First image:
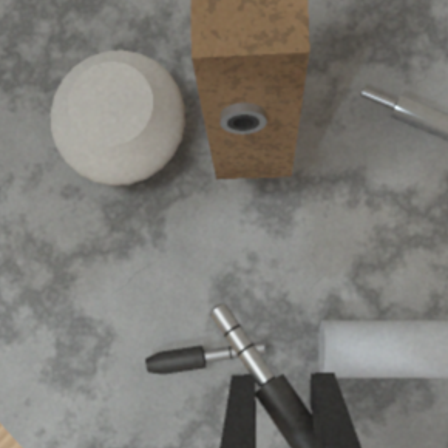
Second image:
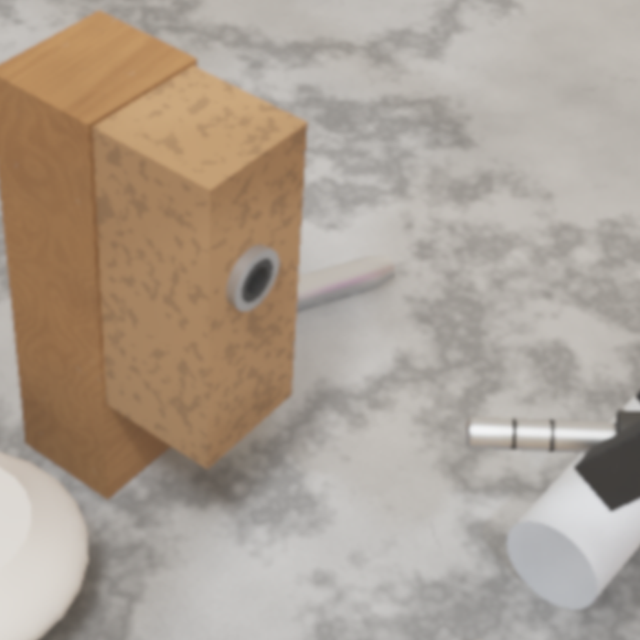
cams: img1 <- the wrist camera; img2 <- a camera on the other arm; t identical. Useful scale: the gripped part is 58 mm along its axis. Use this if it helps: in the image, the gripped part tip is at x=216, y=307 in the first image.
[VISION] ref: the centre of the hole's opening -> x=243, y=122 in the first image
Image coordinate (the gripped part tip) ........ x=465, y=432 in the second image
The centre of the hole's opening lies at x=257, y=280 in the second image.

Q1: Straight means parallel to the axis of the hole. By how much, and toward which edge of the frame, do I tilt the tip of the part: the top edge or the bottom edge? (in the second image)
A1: 27° toward the top edge
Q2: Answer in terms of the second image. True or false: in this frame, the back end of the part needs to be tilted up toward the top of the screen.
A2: False
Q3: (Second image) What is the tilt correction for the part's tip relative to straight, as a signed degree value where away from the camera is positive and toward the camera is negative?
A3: +20°
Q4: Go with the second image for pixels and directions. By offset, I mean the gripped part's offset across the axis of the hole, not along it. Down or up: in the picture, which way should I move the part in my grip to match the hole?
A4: up
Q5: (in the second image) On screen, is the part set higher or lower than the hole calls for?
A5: lower
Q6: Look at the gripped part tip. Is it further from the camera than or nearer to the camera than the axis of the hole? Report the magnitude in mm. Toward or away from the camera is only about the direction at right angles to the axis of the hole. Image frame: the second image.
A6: nearer, 8.1 mm
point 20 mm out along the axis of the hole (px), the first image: x=244, y=182
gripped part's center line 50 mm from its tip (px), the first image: x=305, y=436
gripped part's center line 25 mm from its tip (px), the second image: x=592, y=437
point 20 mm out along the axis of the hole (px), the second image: x=328, y=320
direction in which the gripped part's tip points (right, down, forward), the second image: [-1.00, -0.03, 0.06]
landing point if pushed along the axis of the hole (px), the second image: x=228, y=295
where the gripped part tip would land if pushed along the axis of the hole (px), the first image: x=213, y=120
